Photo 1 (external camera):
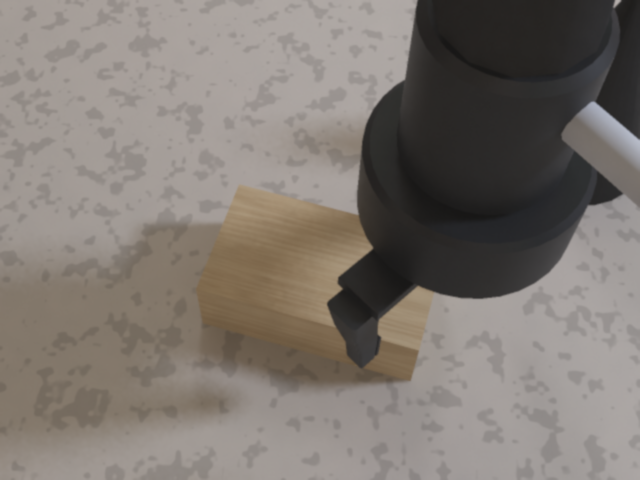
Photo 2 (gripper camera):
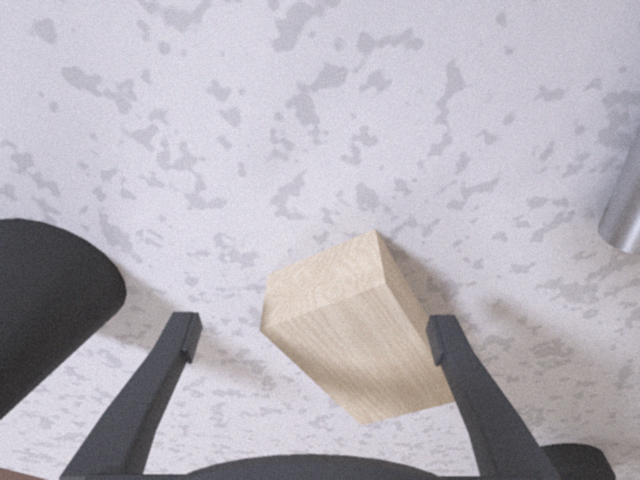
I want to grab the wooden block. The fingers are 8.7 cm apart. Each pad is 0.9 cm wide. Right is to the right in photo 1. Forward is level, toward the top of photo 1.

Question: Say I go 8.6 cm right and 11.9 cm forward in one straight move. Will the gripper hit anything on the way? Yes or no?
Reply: Yes
